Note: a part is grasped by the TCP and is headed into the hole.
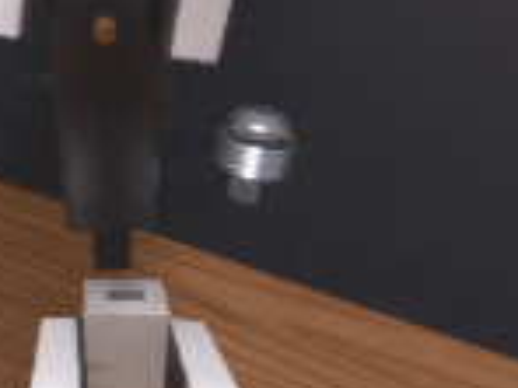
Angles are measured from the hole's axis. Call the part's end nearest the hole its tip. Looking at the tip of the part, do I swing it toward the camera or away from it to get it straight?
Toward
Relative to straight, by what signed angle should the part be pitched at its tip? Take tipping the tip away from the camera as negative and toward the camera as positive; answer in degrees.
+15°
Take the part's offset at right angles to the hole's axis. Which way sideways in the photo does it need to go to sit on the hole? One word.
right
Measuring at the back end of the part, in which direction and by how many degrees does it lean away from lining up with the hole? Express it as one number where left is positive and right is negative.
+4°
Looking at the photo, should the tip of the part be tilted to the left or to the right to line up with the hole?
To the left.
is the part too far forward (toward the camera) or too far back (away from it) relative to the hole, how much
too far forward, 5.5 mm
